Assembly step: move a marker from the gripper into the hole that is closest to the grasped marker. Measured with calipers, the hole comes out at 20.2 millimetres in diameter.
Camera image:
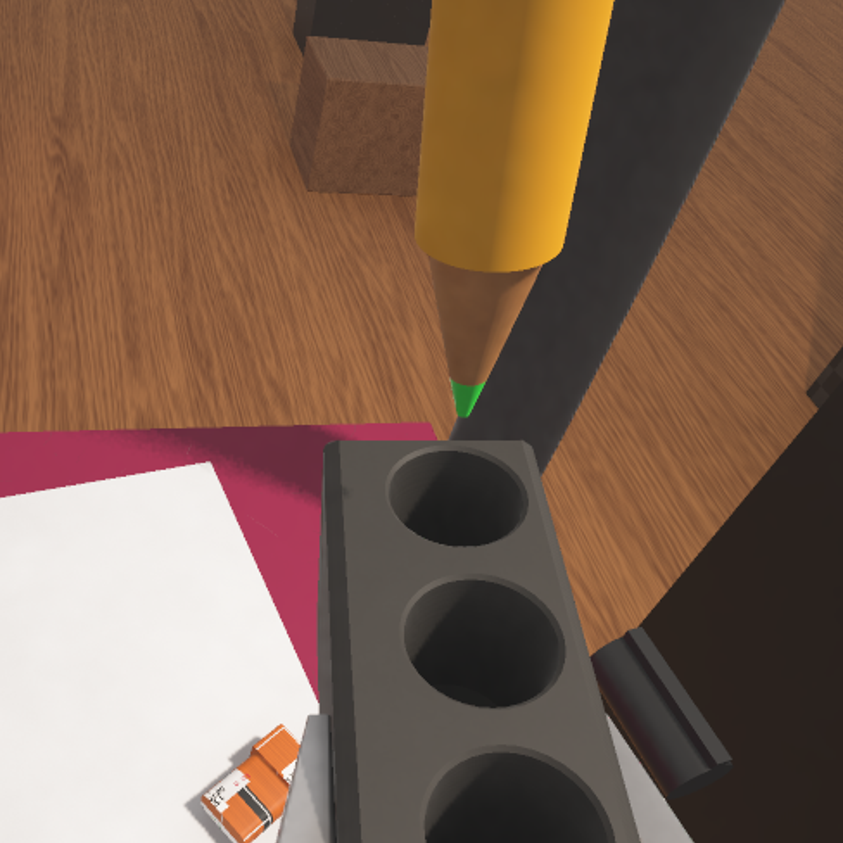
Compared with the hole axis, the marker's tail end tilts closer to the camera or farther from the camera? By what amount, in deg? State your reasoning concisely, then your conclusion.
If it were straight, the marker would be seen about 50° from end-on
It's seen about 53° from end-on
Its tail end leans 53 - 50 = 3° farther from the camera, so its leading end points closer to the camera
Answer: 3° farther
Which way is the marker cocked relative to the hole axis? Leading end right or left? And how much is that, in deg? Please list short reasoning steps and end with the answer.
Leading end at (463, 413)
30 mm back along its center line: (493, 195)
If it were straight, that would be at (503, 202)
The difference has a component of 11.5 px left
At about 9.27 px/mm, that's 11.5 / 9.27 = 1.2 mm
Its tail end leans asin(1.2 / 30) = 2° that way, so its leading end points right
Answer: 2° right
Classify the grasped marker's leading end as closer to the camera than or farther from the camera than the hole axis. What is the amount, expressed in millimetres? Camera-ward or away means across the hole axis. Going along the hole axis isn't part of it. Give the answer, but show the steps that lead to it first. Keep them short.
Leading end at (463, 413), hole at (456, 493)
Gap along the axis ≈ 17.3 mm
Pushed straight in, it lands at (445, 502)
Its miss has a component of 10.2 px closer to the camera
Scale that way ≈ 4.73 px/mm
Offset = 10.2 / 4.73 = 2.2 mm
Answer: 2.2 mm closer
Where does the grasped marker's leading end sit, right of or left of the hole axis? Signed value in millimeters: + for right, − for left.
-1.2
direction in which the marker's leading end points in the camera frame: [0.03, 0.71, 0.71]
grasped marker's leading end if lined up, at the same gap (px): (474, 405)
